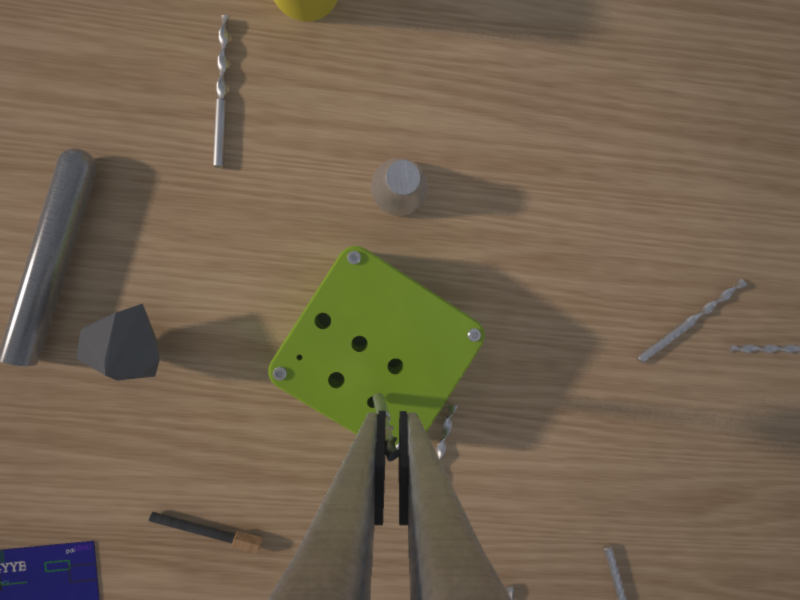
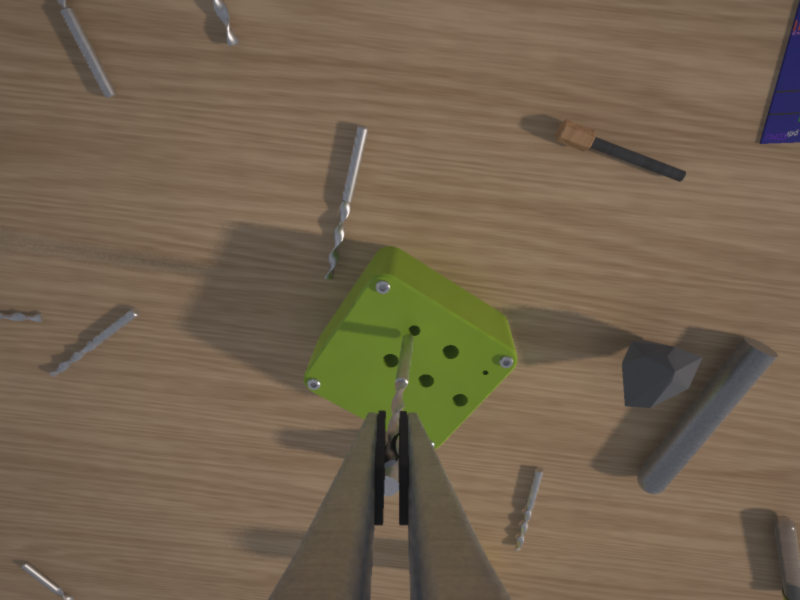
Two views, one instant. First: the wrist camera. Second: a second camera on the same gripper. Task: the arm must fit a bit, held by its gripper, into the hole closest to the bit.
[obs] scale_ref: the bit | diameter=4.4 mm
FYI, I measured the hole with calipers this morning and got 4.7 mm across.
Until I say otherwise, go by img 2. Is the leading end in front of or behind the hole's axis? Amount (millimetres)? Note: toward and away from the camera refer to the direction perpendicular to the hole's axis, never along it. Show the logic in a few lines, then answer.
Img 2: leading end at (408, 338), hole at (414, 330)
Img 1: leading end at (378, 397), hole at (372, 402)
Let g be the gap along the axis, d the offset away from img 2's camera, and s the offset to the right in img 2
s ≈ -2.1 mm
In img 2 it looks 3.1 mm out along the axis: 0.51 g + 0.86 d + 0.01 s = 3.1
In img 1 it looks -1.5 mm out along the axis: 0.24 g - 0.96 d - 0.13 s = -1.5
Solving: g = 2.1 mm, d = 2.4 mm
Final answer: 2.4 mm behind
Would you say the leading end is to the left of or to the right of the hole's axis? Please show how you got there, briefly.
Leading end at (408, 338), hole at (414, 330)
Gap along the axis ≈ 2.1 mm
Pushed straight in, it lands at (408, 335)
Its miss has a component of 5.5 px to the left
Scale that way ≈ 2.59 px/mm
Offset = 5.5 / 2.59 = 2.1 mm
Final answer: left
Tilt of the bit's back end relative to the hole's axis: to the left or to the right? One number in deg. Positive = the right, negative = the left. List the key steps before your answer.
Leading end at (408, 338)
50 mm back along its center line: (395, 427)
If it were straight, that would be at (400, 428)
The difference has a component of 5.4 px to the left
At about 3.41 px/mm, that's 5.4 / 3.41 = 1.6 mm
Its back end leans asin(1.6 / 50) = 2° that way, so its leading end points to the right
Final answer: -2
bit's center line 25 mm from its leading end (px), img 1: (383, 415)
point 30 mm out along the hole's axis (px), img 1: (374, 424)
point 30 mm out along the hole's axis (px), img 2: (411, 377)
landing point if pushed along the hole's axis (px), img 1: (378, 396)
